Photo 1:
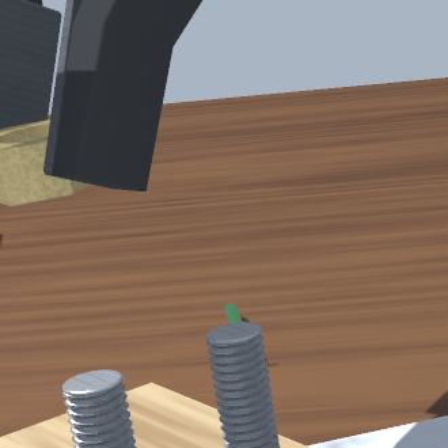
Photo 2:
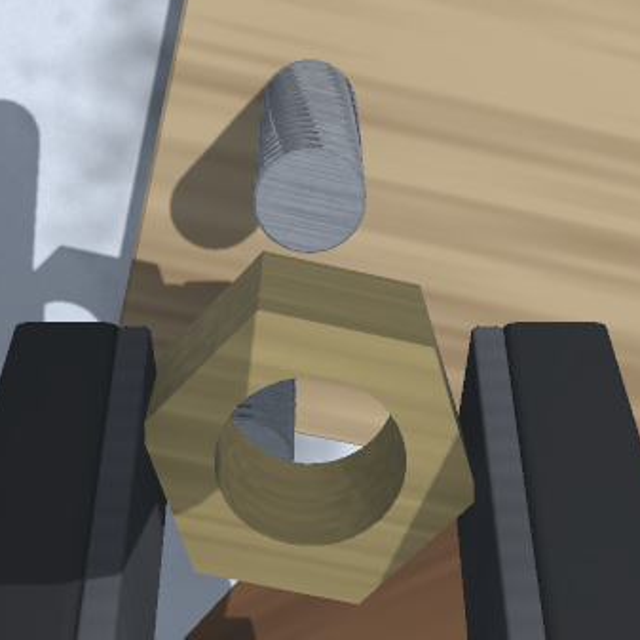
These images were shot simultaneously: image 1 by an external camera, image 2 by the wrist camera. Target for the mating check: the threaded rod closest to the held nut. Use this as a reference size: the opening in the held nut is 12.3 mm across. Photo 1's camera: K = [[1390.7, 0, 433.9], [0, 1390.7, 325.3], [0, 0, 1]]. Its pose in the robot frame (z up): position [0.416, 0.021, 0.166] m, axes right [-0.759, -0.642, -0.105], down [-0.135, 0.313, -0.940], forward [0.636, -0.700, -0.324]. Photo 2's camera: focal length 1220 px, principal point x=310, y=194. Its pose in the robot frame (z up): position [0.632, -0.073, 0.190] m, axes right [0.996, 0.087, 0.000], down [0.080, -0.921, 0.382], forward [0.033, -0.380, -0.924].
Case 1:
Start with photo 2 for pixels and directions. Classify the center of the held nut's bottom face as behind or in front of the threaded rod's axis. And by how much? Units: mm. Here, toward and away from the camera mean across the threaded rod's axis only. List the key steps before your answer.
Photo 2: leading end at x=310, y=388, threaded rod at x=309, y=202
Photo 1: leading end at x=44, y=187, threaded rod at x=92, y=380
Let g be the gap along the axis, d the offset away from photo 2's camera, and s the offset to the right in photo 2
s ≈ 0.1 mm
In photo 2 it looks 13.2 mm out along the axis: 0.39 g + 0.92 d = 13.2
In photo 1 it looks 36.2 mm out along the axis: 0.95 g + 0.2 d + 0.26 s = 36.2
Solving: g = 38.5 mm, d = -2.0 mm
Final answer: 2.0 mm in front
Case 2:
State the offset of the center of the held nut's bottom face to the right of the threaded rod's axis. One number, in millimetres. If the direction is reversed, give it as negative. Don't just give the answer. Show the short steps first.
Leading end at x=310, y=388, threaded rod at x=309, y=202
Gap along the axis ≈ 38.7 mm
Pushed straight on, it lands at x=310, y=184
Its miss has a component of 0.7 px to the right
Scale that way ≈ 9.88 px/mm
Offset = 0.7 / 9.88 = 0.1 mm
Final answer: 0.1
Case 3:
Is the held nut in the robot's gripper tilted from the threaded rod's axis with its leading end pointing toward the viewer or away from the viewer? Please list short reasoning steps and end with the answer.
If it were straight, the held nut would be seen about 31° from end-on
It's seen about 28° from end-on
Its tail end leans 31 - 28 = 3° toward the viewer, so its leading end points away from the viewer
Final answer: away
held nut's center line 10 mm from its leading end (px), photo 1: x=30, y=134
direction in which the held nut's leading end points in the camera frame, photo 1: [0.14, 0.92, 0.37]
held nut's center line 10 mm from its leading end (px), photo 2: x=310, y=461
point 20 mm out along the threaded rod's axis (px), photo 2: x=309, y=293
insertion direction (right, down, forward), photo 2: [0.00, -0.38, 0.92]
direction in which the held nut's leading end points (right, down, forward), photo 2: [0.00, -0.32, 0.95]
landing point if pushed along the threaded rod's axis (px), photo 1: x=84, y=383
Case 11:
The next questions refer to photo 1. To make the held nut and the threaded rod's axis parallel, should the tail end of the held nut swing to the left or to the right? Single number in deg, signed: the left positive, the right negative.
-3
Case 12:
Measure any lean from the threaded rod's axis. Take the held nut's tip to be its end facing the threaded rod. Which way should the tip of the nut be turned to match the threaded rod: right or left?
Left
